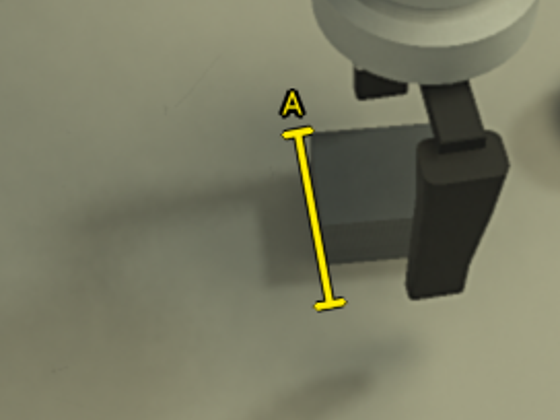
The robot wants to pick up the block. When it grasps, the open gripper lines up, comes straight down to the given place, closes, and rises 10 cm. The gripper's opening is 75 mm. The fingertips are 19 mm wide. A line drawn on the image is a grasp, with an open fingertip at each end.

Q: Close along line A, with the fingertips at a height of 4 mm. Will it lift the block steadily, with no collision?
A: Yes
